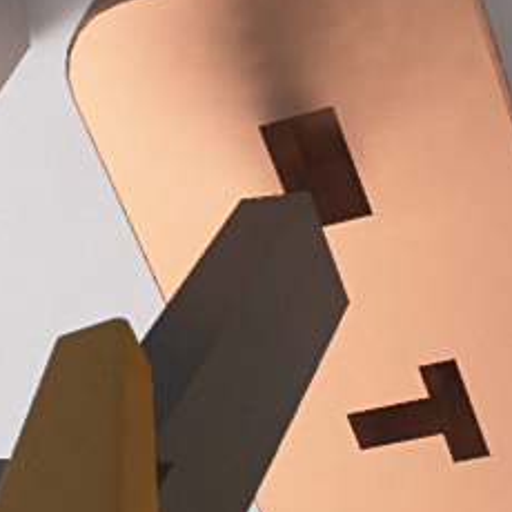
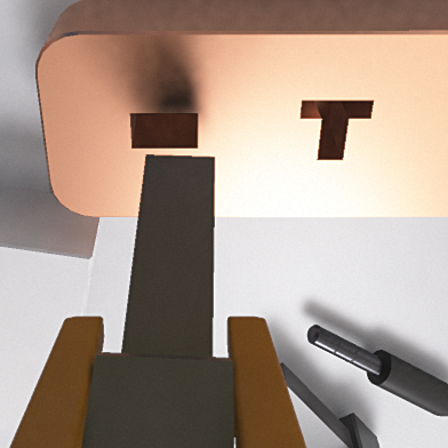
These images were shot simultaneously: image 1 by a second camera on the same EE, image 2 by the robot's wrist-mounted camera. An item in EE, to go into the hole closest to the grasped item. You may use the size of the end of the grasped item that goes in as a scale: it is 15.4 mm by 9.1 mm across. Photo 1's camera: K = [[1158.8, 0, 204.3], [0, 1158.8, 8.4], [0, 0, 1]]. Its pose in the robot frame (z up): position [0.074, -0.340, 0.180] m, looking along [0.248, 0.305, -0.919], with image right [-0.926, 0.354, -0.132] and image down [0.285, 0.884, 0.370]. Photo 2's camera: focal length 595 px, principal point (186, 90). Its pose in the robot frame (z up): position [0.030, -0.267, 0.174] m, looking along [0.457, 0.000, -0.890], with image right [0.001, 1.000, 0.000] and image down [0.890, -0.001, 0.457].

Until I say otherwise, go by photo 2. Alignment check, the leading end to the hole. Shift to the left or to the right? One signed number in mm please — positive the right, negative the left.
-4.1

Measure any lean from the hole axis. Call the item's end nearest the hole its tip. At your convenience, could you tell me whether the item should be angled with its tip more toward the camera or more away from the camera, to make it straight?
Away

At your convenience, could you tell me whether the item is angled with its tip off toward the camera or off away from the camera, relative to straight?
Toward

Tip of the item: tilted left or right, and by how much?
Right by 2°

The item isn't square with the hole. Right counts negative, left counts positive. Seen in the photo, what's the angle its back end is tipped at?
2°

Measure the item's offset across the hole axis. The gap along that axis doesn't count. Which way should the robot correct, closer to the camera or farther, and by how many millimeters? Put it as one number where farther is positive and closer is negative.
-3.3 mm

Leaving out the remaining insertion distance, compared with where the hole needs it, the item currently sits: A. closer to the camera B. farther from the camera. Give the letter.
B
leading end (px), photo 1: (295, 250)
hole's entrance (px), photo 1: (316, 171)
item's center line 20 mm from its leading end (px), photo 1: (231, 358)
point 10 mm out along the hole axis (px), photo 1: (312, 213)
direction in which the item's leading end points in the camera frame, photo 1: [0.40, -0.39, 0.83]
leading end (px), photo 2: (180, 168)
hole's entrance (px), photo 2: (164, 131)
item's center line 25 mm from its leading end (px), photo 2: (174, 268)
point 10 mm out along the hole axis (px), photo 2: (163, 154)
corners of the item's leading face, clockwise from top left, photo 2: (145, 154), (215, 156), (214, 182), (147, 180)
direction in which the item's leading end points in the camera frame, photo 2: [0.05, -0.68, 0.73]
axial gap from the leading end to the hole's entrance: 10.6 mm
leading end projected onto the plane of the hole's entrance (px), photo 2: (181, 143)
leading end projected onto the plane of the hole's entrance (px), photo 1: (300, 203)

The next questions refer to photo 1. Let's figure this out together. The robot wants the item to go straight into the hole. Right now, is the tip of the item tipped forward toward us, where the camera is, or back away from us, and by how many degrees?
Forward toward us, 4 degrees.
